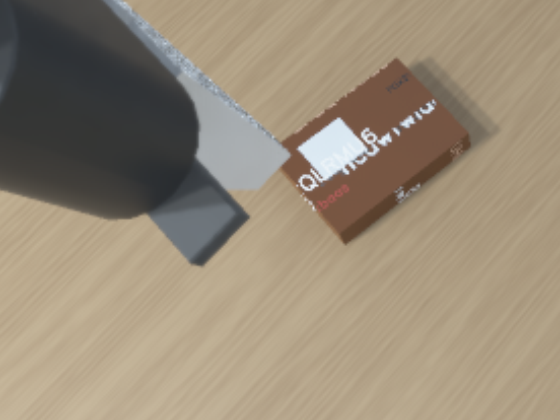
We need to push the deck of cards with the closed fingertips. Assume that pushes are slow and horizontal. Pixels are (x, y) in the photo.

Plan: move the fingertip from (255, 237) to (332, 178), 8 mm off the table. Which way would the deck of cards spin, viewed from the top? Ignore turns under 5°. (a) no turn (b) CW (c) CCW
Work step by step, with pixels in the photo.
In the photo, it goes mostly right.
The center of mass is at (371, 149).
The push's line passes through the center of mass.
Pushing right, through the center of mass, slides it with almost no turn.
Answer: a
